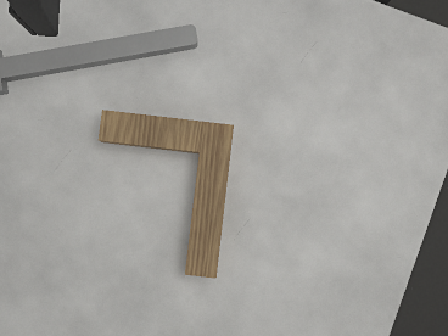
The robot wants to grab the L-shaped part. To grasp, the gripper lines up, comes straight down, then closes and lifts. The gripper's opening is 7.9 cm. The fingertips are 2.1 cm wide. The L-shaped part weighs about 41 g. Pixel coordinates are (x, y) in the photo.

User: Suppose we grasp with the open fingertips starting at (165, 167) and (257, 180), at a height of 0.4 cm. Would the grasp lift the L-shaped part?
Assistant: Yes.
